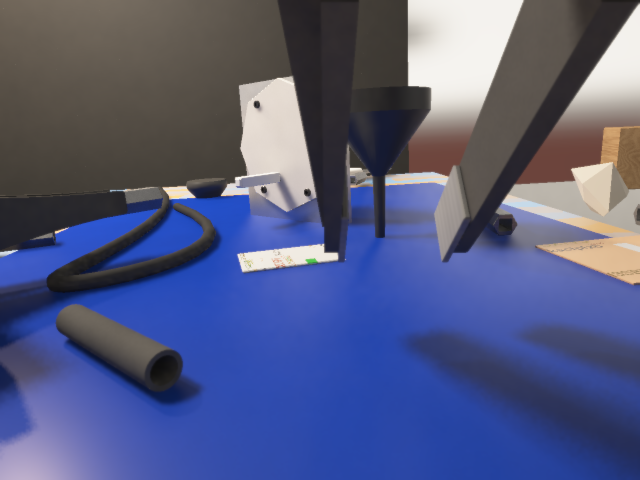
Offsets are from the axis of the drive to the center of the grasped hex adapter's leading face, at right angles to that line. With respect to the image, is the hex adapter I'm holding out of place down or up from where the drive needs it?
down
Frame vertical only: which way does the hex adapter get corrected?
Toward the top
